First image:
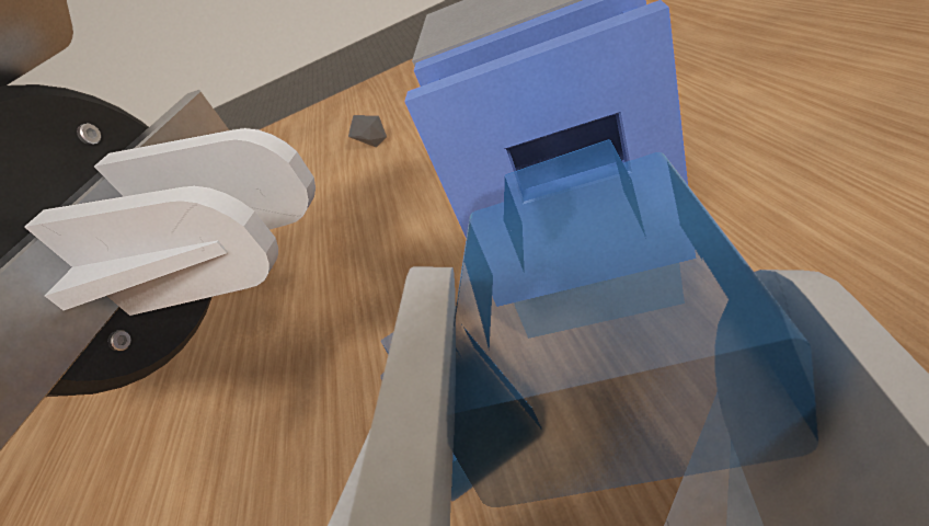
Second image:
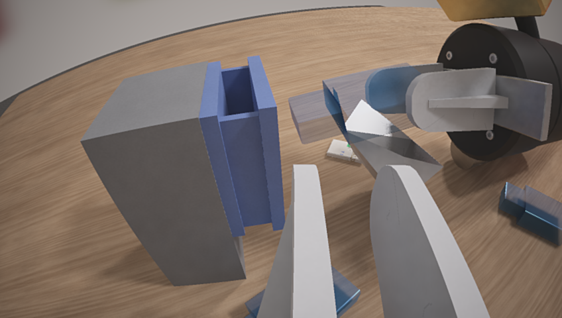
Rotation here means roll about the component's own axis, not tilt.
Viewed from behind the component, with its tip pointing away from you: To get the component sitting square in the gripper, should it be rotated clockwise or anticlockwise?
Clockwise
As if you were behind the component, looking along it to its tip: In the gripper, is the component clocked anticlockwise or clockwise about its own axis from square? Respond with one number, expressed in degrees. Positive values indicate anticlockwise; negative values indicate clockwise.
21
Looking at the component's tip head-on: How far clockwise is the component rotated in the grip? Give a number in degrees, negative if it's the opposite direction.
21
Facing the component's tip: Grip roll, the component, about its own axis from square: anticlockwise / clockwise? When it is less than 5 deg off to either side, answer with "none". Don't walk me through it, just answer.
Clockwise
